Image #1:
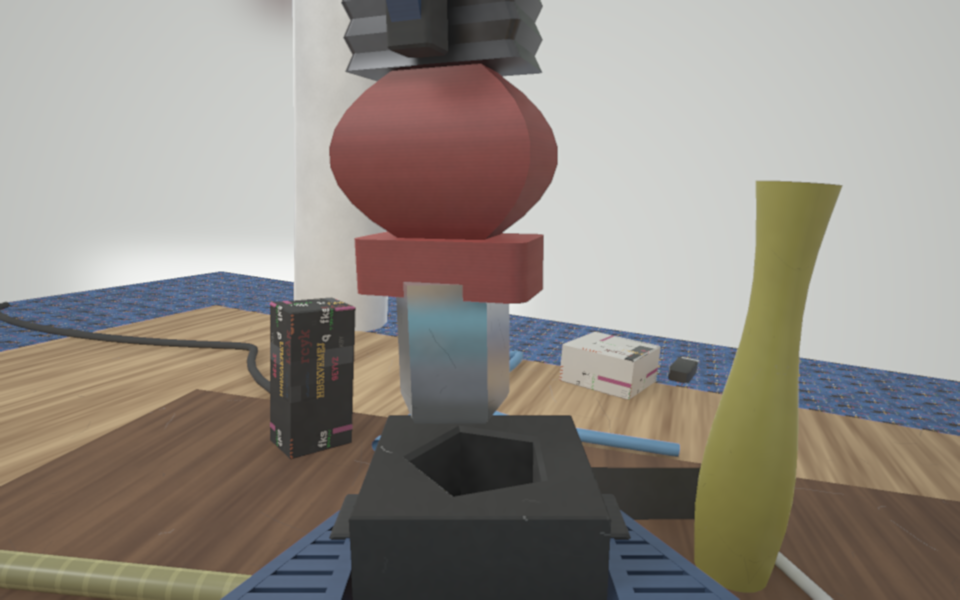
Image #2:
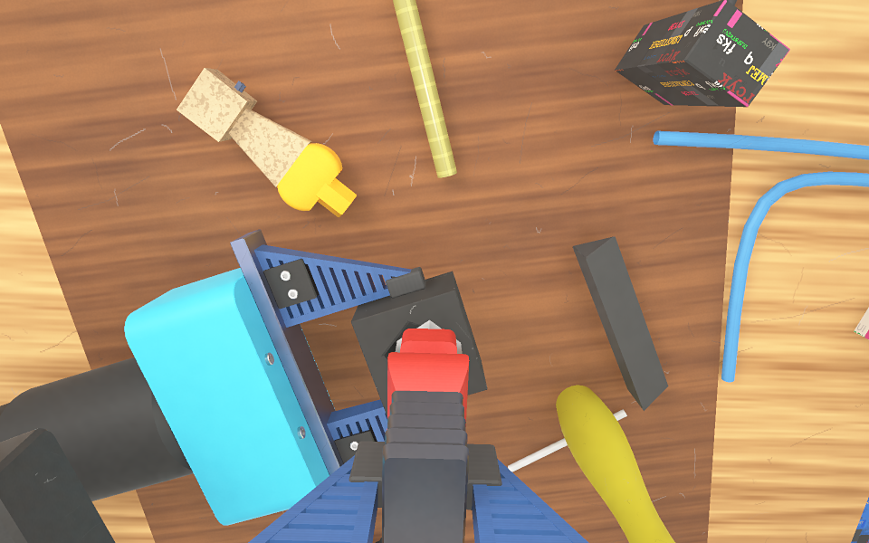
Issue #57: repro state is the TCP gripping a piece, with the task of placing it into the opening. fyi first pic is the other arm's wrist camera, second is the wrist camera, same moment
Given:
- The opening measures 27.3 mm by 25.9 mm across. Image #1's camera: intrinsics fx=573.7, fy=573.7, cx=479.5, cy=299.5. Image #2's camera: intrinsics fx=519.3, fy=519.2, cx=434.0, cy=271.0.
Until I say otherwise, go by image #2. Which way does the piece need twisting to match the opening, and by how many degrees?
Counterclockwise, 19°
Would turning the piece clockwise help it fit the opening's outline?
No.
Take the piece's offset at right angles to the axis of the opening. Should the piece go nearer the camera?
No
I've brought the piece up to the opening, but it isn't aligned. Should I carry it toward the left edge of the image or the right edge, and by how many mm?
The left edge, 3.0 mm
